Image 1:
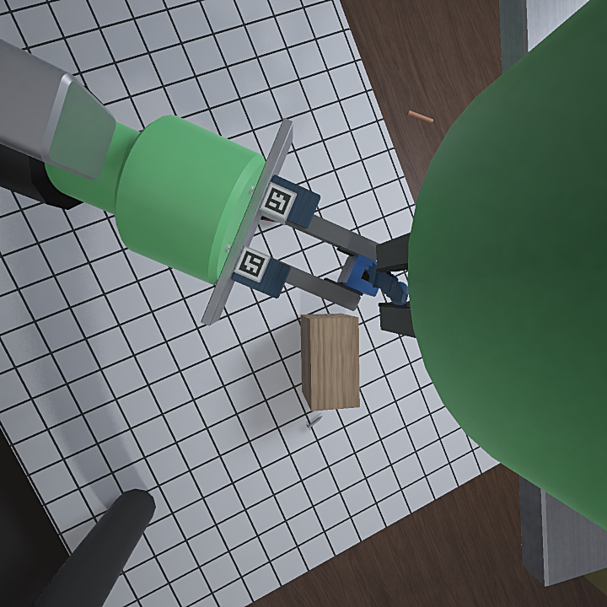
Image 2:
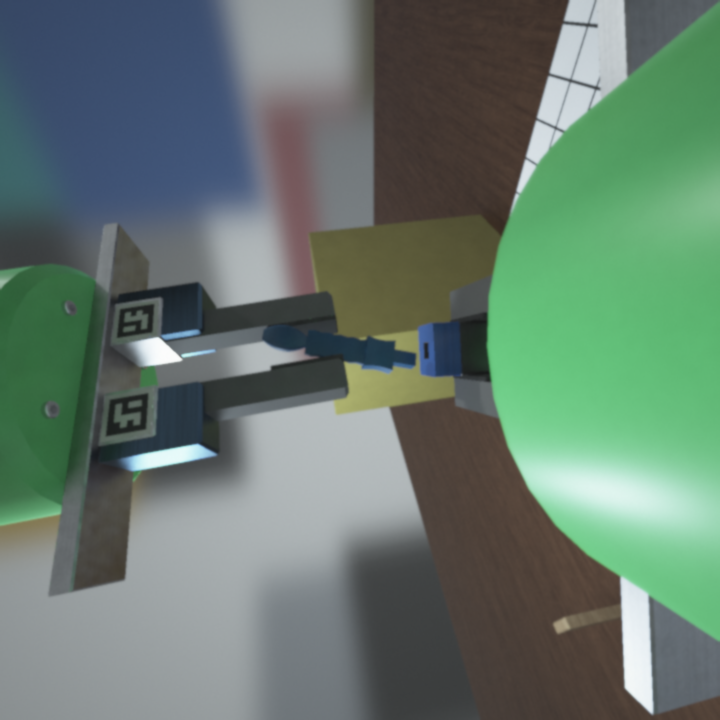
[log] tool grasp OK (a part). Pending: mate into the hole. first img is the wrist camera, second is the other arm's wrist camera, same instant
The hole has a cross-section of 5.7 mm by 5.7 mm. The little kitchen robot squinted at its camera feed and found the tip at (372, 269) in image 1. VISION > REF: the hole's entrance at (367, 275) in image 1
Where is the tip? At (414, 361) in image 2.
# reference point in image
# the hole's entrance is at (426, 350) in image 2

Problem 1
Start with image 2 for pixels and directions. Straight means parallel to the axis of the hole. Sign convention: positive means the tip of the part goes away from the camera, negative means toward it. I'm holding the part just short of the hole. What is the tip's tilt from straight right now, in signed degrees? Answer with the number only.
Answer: 2
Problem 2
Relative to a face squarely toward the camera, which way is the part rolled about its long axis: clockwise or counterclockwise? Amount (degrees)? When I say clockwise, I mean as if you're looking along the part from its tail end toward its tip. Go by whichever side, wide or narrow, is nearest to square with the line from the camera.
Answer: Unclear from this view: somewhere between 10° counterclockwise and 45° counterclockwise. I'd look again from closer, or from another side.
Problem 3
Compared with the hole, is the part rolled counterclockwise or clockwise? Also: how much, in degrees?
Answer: Unclear from this view: somewhere between 8° counterclockwise and 36° counterclockwise. I'd look again from closer, or from another side.
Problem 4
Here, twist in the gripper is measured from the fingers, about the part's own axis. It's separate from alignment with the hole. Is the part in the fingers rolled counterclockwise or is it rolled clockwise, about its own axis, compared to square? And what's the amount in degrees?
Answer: Hard to tell from this view: somewhere between 19° clockwise and 10° counterclockwise. A closer look or another angle would help.
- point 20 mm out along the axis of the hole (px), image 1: (380, 276)
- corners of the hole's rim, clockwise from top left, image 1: (365, 269), (373, 273), (369, 282), (361, 278)
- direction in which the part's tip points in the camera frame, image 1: [0.00, -0.31, 0.95]
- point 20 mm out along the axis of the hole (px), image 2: (373, 353)
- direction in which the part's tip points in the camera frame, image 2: [0.98, 0.17, 0.14]
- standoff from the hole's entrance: 5 mm
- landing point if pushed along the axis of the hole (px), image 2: (426, 360)
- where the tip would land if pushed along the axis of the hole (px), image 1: (369, 269)
